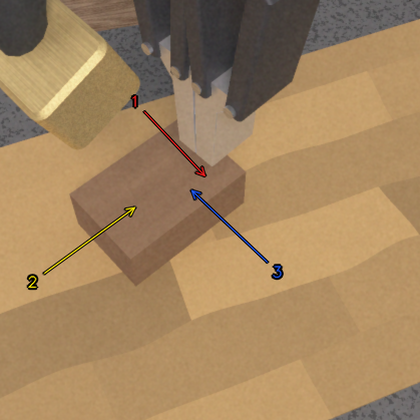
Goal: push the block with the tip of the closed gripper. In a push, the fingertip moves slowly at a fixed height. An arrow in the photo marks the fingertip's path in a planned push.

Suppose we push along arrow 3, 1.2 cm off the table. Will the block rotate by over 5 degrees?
Yes.
